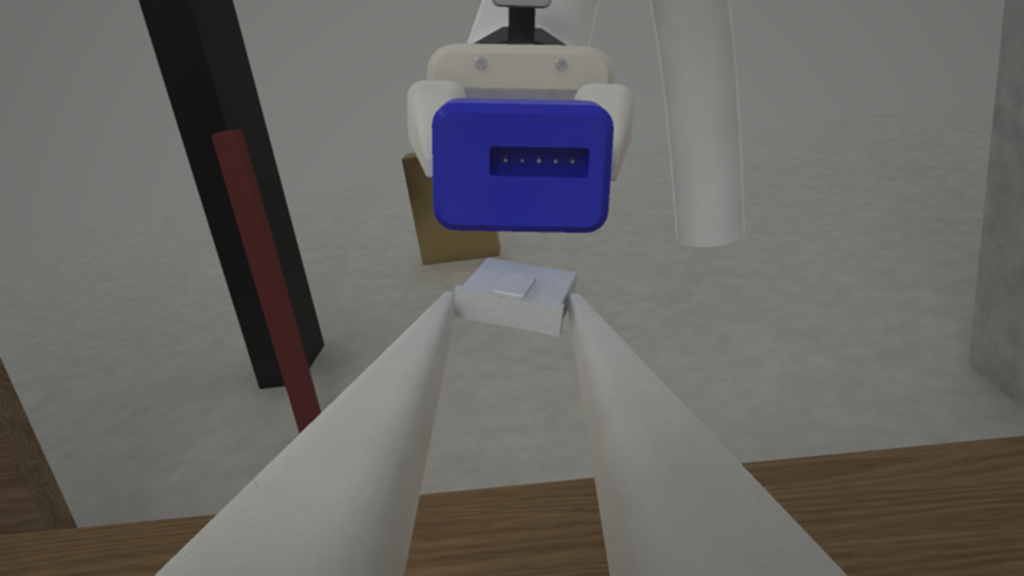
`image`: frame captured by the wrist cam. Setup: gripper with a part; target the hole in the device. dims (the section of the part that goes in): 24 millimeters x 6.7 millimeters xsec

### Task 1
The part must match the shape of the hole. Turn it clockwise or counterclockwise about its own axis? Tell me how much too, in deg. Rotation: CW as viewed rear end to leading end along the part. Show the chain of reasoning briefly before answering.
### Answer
Across its leading end, its midline runs from x=486, y=268 to x=576, y=284
Matched to the hole, that would run from x=485, y=271 to x=576, y=281
So it's rolled about 4° clockwise
Final answer: Counterclockwise, 4°

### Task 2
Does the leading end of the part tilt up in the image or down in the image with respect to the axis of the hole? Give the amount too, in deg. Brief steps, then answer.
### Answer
Leading end at x=530, y=276
20 mm back along its center line: x=510, y=306
If it were straight, that would be at x=532, y=304
The difference has a component of 3.6 px down in the image
At about 4.02 px/mm, that's 3.6 / 4.02 = 0.9 mm
Its rear end leans asin(0.9 / 20) = 3° that way, so its leading end points up in the image
Final answer: Up, 3°

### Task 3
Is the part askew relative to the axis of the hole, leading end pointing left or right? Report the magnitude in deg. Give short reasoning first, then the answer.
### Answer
Leading end at x=530, y=276
20 mm back along its center line: x=510, y=306
If it were straight, that would be at x=532, y=304
The difference has a component of 21.4 px left
At about 4.31 px/mm, that's 21.4 / 4.31 = 5.0 mm
Its rear end leans asin(5.0 / 20) = 14° that way, so its leading end points right
Final answer: Right, 14°

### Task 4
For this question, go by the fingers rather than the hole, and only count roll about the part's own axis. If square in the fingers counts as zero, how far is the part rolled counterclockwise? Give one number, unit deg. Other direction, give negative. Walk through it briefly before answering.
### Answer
Across its leading end, its midline runs from x=486, y=268 to x=576, y=284
Square in the fingers, that would run from x=485, y=271 to x=576, y=281
So it's rolled about 4° clockwise
Final answer: -4

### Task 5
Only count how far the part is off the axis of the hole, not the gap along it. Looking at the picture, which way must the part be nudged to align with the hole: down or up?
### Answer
Up

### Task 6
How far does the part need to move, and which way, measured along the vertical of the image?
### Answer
28.9 mm toward the top
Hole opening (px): x=539, y=162
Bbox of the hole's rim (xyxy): [489, 146, 589, 177]
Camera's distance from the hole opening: 17.9 cm
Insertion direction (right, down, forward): [0.01, -0.33, 0.94]
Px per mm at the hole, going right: 4.0

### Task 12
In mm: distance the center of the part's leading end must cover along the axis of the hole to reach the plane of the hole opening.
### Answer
Can't tell exactly when looking along the axis: roughly 0 to 10 mm. A look from the side would help.
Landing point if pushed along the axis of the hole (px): x=530, y=272
